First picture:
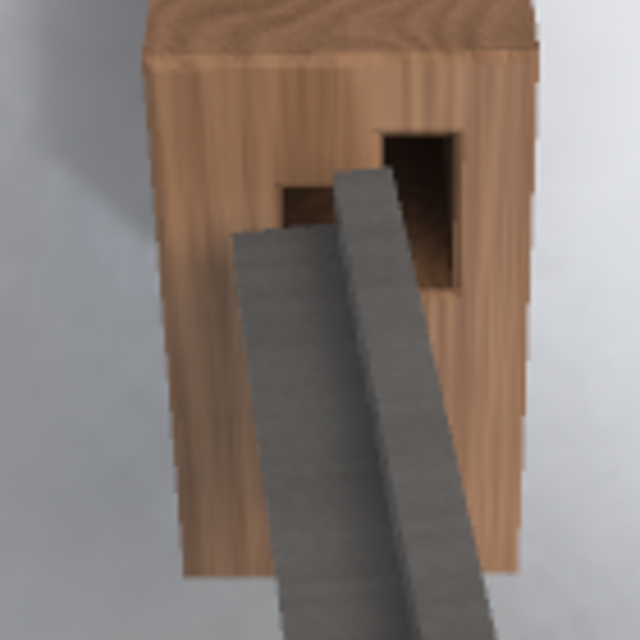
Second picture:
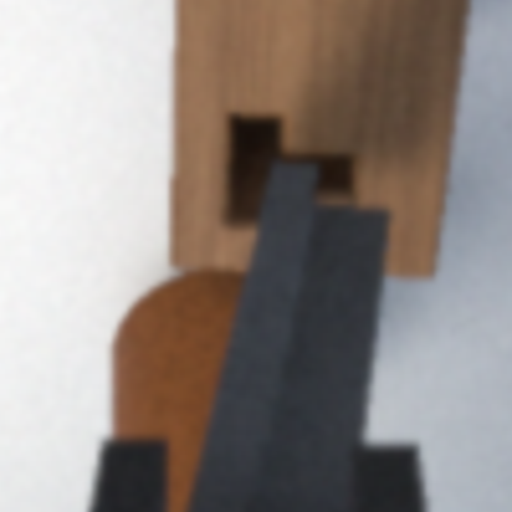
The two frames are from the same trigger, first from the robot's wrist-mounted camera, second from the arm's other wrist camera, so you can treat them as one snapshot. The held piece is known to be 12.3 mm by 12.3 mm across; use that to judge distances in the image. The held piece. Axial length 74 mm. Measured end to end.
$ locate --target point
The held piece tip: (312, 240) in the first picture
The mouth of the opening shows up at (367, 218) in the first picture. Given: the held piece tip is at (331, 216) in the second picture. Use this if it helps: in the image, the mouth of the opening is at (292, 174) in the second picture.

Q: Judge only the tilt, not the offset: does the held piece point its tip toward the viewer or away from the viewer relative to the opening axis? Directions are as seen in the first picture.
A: toward
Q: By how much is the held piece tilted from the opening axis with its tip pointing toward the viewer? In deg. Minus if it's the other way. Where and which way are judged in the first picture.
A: 5
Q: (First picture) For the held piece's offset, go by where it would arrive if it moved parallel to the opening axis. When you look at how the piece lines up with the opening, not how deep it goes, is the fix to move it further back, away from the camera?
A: Yes
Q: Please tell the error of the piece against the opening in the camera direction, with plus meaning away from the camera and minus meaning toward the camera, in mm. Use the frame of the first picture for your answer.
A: -1.3 mm
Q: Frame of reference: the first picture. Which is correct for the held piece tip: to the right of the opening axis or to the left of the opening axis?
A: left
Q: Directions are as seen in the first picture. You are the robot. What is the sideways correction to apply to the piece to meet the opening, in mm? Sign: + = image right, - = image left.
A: +4.3 mm
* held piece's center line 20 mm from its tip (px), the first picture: (340, 400)
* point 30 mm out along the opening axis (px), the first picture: (369, 432)
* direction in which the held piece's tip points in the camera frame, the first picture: [-0.11, -0.73, 0.68]
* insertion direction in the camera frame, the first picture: [0.00, -0.67, 0.74]
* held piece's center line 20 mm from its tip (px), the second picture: (314, 313)
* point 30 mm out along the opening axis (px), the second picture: (293, 342)
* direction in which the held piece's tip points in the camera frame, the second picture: [0.11, -0.63, 0.77]
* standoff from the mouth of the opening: 5.8 mm
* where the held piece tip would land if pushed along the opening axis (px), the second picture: (330, 187)
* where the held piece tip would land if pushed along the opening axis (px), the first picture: (313, 203)
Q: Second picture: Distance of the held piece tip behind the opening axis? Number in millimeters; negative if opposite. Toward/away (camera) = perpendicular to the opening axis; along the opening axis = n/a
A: 1.7
